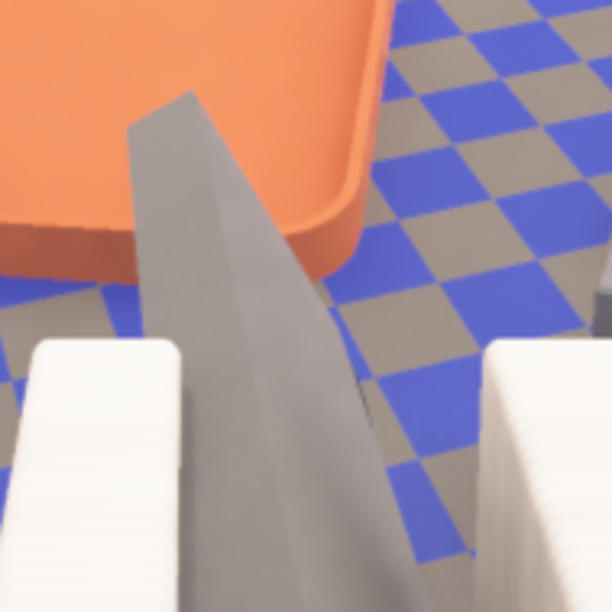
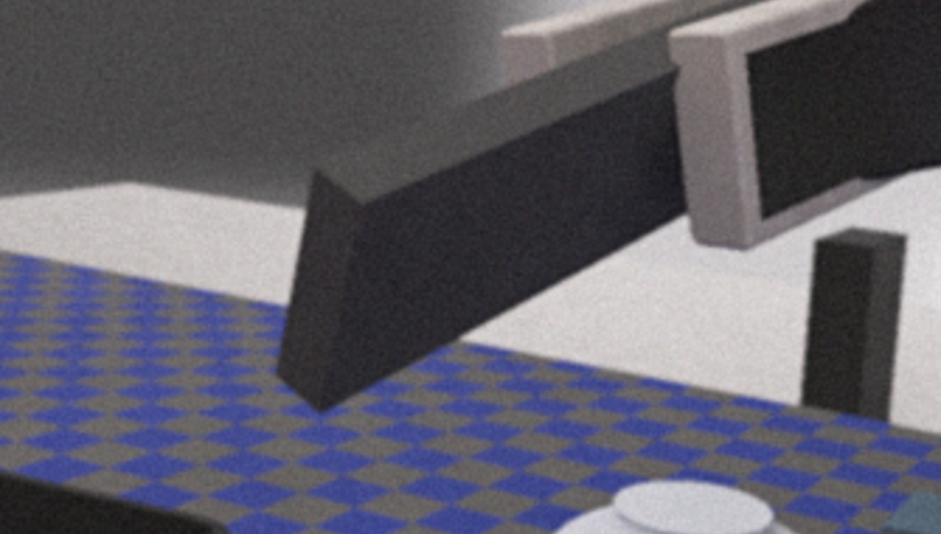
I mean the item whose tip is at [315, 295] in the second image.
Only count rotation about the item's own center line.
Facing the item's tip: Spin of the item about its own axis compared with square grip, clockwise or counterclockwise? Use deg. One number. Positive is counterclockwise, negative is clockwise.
-30
